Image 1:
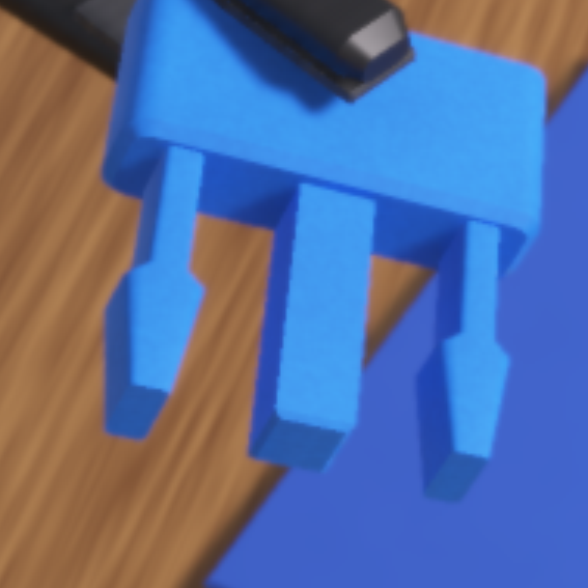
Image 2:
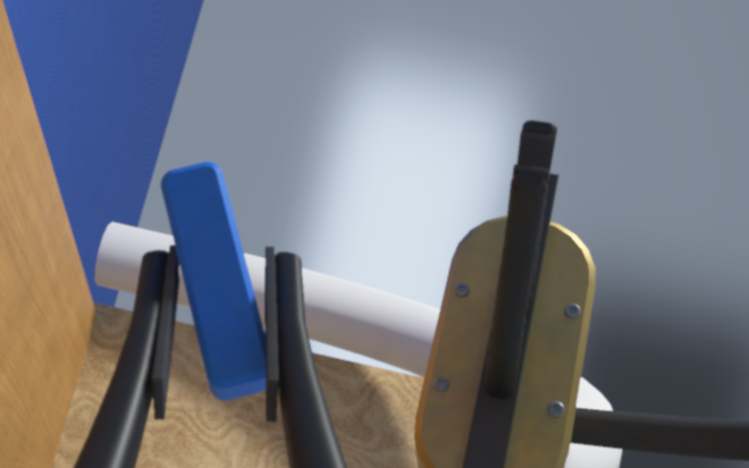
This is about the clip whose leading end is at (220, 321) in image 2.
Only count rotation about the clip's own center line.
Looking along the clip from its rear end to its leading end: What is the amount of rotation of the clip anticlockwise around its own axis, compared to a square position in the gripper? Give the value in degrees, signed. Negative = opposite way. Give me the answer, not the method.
15

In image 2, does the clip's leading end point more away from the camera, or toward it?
away

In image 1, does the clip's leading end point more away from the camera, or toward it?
toward
